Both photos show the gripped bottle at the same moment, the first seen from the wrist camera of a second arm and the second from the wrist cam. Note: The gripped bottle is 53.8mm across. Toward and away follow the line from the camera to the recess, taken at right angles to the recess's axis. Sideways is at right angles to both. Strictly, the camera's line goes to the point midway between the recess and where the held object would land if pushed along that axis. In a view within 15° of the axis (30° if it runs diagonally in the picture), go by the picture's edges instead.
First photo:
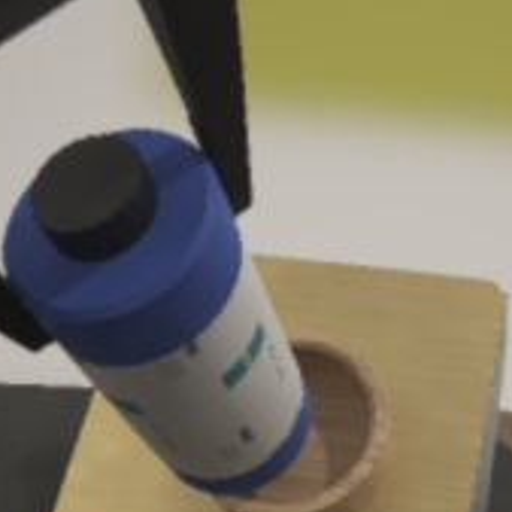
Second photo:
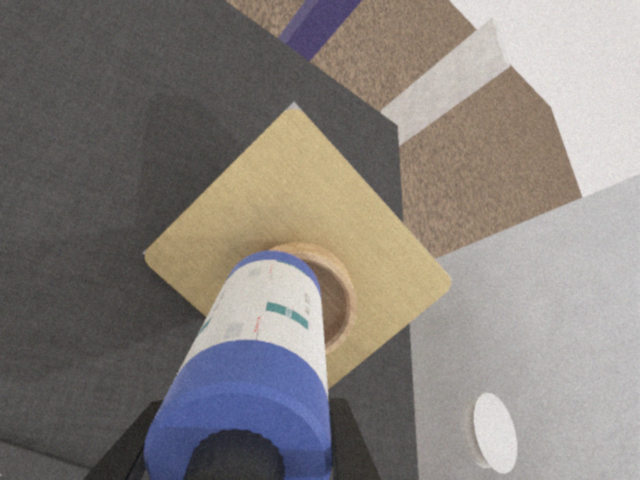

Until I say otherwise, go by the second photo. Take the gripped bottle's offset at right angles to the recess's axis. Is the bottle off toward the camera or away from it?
toward

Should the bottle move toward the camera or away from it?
away

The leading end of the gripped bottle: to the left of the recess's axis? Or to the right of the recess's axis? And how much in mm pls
left, 14.8 mm

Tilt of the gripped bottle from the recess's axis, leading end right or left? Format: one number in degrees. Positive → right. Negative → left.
1

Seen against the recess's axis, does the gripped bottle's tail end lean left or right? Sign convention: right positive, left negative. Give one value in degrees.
-1

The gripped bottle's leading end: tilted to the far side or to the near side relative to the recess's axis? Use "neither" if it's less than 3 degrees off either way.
neither

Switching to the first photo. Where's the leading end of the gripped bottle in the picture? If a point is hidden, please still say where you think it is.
(233, 420)

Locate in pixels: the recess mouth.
(283, 420)

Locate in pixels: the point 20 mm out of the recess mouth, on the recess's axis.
(270, 392)

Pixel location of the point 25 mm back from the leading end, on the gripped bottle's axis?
(213, 389)

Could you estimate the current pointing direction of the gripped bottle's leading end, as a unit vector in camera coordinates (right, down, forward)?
[0.10, 0.41, 0.91]

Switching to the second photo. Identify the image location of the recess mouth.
(297, 309)

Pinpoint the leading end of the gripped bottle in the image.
(272, 294)

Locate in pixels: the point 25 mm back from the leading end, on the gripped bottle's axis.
(268, 314)

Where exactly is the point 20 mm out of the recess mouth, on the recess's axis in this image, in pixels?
(297, 325)

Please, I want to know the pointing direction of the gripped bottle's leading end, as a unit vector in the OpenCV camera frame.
[-0.01, -0.29, 0.96]

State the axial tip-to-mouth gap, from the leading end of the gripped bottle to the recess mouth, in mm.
0.9 mm

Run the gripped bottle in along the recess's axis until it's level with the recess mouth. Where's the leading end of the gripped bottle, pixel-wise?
(273, 293)

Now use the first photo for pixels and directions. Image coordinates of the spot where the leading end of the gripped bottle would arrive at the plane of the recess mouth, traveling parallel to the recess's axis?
(234, 422)

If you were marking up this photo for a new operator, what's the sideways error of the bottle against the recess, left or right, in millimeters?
Left, 14.8 mm

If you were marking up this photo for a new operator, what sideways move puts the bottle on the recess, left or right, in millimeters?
Right, 14.8 mm
